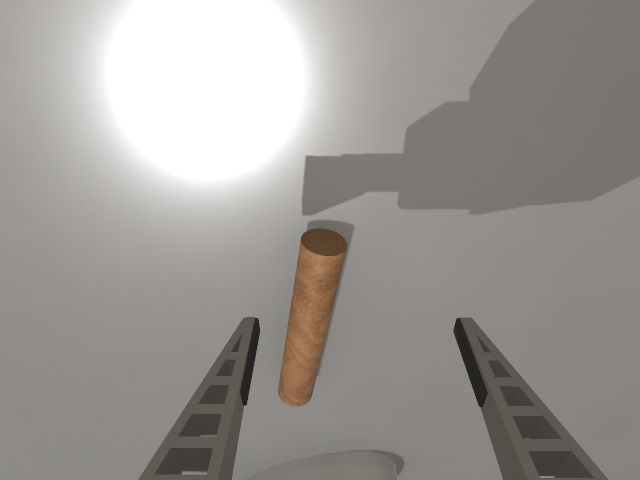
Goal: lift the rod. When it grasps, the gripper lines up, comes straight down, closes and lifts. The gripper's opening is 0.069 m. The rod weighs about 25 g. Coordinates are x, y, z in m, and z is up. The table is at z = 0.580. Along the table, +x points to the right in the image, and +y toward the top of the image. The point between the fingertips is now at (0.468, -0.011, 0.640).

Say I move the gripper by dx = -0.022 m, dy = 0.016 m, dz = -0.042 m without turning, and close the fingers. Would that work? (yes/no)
no

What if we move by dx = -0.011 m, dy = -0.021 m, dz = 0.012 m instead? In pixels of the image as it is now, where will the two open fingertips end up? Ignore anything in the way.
(230, 388) and (422, 389)

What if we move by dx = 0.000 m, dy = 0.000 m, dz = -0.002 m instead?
(261, 319) and (454, 319)

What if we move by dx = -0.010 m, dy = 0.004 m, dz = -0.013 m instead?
(235, 290) and (419, 290)

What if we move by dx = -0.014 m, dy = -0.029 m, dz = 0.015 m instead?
(222, 409) and (411, 410)

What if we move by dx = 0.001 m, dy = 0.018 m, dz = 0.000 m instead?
(258, 286) and (468, 286)

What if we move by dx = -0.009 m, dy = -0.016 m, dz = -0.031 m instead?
(251, 298) and (407, 298)
